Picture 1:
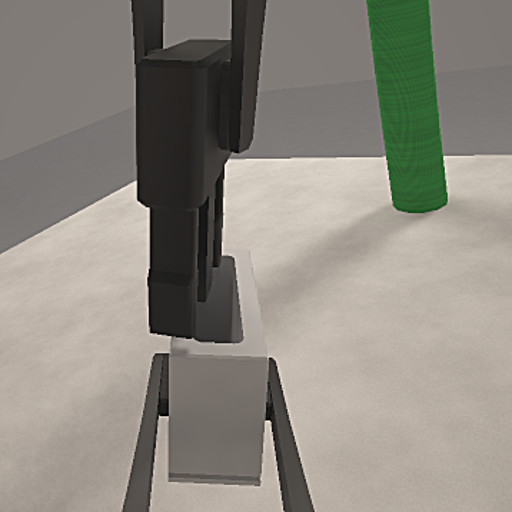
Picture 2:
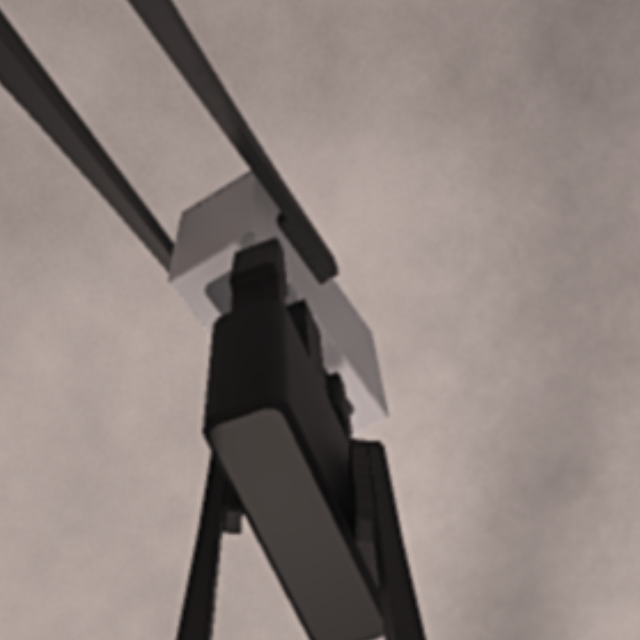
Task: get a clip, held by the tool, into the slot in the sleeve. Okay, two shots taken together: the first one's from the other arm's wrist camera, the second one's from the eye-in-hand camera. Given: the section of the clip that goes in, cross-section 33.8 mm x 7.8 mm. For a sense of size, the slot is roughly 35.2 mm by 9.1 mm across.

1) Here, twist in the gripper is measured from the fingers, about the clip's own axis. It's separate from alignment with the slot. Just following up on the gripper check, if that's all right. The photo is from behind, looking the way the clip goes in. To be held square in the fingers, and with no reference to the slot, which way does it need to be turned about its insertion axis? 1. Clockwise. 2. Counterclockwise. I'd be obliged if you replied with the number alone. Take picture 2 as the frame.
1
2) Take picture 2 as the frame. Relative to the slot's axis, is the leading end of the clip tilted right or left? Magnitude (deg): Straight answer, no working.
0°
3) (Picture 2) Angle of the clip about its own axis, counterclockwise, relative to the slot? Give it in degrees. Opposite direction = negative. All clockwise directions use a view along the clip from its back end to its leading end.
-11
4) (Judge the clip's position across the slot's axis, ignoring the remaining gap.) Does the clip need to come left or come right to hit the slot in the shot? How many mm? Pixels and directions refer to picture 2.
Left, 1.8 mm
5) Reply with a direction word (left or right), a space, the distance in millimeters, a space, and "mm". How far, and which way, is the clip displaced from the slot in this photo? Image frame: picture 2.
right 1.8 mm
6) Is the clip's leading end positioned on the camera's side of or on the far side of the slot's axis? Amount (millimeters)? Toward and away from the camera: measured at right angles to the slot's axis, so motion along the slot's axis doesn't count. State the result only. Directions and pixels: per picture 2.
7.6 mm to the camera's side
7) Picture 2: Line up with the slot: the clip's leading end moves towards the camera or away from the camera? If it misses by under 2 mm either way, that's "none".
Away
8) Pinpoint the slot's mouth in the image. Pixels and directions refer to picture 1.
(216,292)
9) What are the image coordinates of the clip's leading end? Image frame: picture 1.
(189,292)
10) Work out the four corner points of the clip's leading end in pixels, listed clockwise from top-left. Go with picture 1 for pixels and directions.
(186,256), (221,261), (192,339), (148,332)
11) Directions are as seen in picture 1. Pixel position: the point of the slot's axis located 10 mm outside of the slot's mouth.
(218,248)
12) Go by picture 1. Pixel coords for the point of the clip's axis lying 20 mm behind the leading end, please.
(191,196)
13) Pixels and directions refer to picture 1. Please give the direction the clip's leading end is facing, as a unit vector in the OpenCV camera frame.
[-0.01, 0.96, 0.29]
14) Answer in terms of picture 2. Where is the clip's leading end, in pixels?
(290,321)
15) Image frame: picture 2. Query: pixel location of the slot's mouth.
(280,351)
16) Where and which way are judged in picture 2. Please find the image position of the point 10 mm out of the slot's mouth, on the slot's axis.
(282,386)
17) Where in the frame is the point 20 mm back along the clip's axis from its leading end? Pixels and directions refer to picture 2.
(294,395)
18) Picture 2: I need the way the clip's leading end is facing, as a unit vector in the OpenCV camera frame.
[0.03, -0.32, 0.95]
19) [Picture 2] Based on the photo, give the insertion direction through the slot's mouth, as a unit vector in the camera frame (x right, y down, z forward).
[0.03, -0.32, 0.95]
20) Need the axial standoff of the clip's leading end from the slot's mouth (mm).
3.0
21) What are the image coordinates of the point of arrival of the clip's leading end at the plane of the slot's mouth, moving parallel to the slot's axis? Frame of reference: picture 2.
(290,311)
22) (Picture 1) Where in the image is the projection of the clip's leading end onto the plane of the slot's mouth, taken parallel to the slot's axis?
(188,306)
